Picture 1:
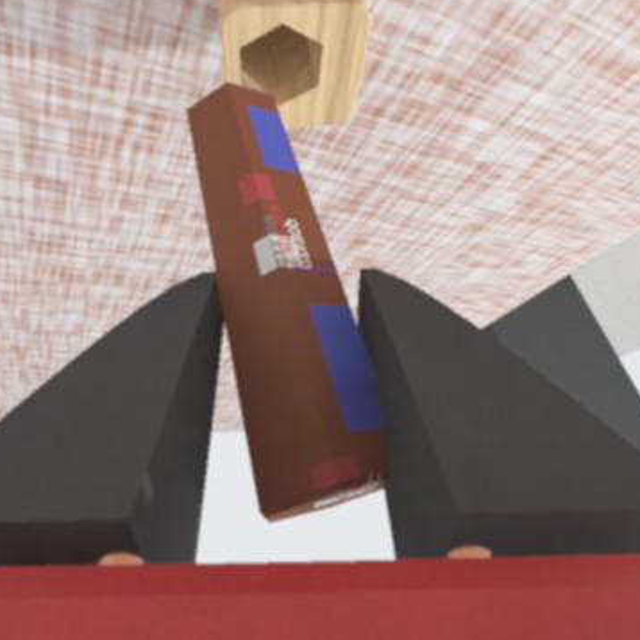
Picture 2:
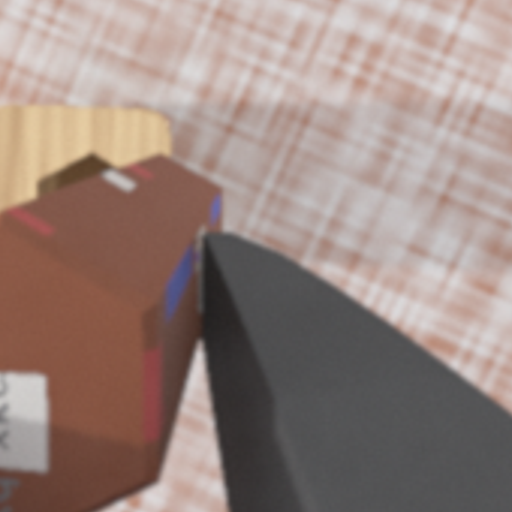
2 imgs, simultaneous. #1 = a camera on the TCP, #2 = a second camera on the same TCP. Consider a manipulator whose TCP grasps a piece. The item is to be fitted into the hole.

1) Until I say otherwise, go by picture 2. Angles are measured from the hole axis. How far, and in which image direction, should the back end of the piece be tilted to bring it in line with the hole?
7° to the right

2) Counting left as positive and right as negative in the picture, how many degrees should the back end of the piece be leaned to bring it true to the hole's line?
-7°

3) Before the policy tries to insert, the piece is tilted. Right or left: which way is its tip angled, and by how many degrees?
Right, 7 degrees

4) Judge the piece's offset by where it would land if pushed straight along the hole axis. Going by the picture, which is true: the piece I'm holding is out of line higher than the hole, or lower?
higher

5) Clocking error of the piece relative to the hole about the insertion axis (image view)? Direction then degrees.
CCW 3 deg

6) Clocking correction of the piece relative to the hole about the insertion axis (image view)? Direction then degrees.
CW 3 deg

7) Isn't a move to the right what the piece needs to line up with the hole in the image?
No

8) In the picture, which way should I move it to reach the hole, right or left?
left

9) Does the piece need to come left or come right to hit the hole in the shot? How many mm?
Left, 20 mm
